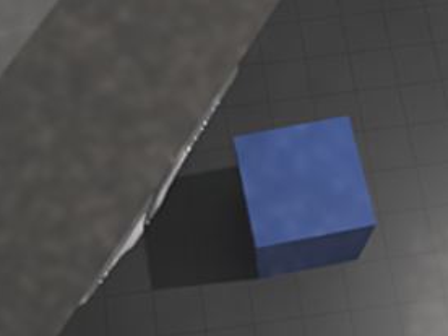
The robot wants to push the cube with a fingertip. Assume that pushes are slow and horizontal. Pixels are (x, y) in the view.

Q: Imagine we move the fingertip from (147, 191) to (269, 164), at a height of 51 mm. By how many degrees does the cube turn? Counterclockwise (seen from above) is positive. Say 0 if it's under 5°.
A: -26
